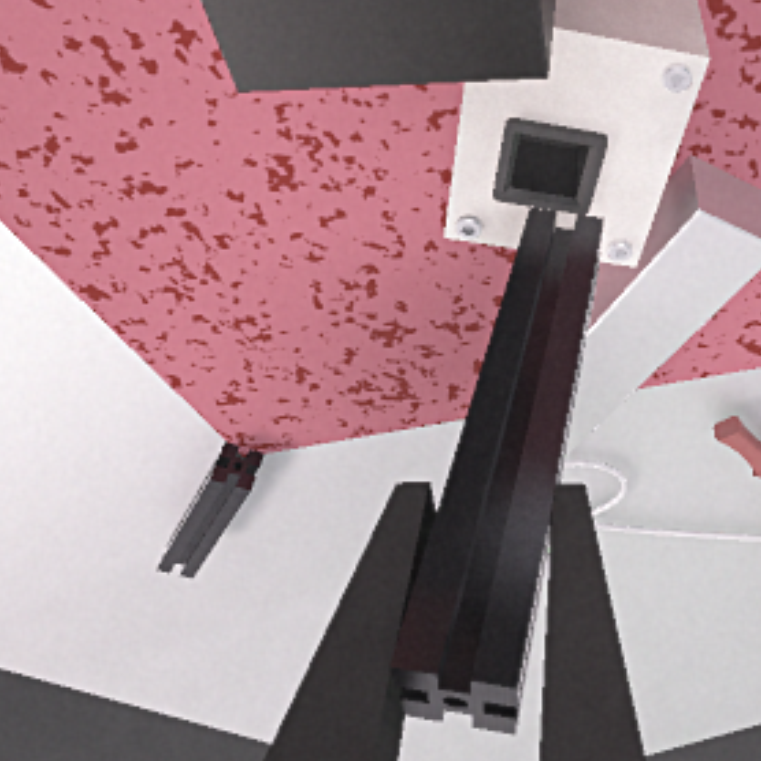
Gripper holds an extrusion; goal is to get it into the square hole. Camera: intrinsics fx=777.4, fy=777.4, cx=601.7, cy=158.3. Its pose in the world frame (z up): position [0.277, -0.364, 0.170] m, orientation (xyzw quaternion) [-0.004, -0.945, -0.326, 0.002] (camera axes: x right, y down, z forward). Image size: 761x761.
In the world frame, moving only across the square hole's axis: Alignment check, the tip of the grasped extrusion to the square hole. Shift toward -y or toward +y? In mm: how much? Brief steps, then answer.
Move to the right ≈ -4.4 mm, along [-1.00, 0.09, 0.00]
Move away from the viewer ≈ -2.7 mm, along [0.09, 1.00, 0.00]
y: -4.4 × 0.09 + -2.7 × 1.0 = -3.1 mm
So: -y, 3.1 mm

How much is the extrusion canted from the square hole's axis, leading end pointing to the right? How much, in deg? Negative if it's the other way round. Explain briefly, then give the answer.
Leading end at [565, 240]
50 mm back along its center line: [512, 460]
If it were straight, that would be at [554, 467]
The difference has a component of 42.2 px to the left
At about 6.54 px/mm, that's 42.2 / 6.54 = 6.5 mm
Its tail end leans asin(6.5 / 50) = 7° that way, so its leading end points to the right
So: 7

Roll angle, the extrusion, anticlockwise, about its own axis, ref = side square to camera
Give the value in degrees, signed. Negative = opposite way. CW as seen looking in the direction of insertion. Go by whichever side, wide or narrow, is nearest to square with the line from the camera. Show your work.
Across its leading end, its midline runs from [529, 235] to [601, 245]
Square to the camera, that would run from [529, 231] to [600, 248]
So it's rolled about 7° anticlockwise
So: 7

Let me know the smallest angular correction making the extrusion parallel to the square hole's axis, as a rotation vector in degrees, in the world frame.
[-2, -7, 0]

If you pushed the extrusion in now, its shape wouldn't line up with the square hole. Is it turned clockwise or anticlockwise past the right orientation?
It's turned anticlockwise past it.

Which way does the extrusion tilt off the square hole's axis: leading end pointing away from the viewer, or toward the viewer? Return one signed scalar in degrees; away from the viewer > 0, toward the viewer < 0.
1

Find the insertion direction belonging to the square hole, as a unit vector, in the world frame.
[0.00, 0.00, -1.00]

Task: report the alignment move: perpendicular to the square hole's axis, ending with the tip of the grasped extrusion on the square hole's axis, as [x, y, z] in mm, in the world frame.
[4.1, -3.1, 0.0]

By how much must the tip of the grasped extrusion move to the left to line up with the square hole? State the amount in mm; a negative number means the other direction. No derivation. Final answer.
4.4

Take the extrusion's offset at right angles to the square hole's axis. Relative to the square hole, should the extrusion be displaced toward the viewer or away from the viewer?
Toward the viewer

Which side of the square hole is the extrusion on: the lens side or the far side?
the far side

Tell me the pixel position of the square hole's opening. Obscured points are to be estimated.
[548, 171]

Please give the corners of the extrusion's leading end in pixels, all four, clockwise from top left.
[529, 207], [604, 218], [598, 271], [528, 261]

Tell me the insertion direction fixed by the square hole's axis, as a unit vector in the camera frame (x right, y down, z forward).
[-0.01, -0.62, 0.79]

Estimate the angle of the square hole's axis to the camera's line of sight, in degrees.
39 degrees

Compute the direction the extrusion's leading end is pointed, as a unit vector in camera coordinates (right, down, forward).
[0.12, -0.59, 0.80]

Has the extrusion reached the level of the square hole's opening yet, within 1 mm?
no

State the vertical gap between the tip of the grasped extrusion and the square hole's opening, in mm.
18.7 mm

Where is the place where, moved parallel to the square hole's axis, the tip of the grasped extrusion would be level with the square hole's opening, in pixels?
[567, 181]
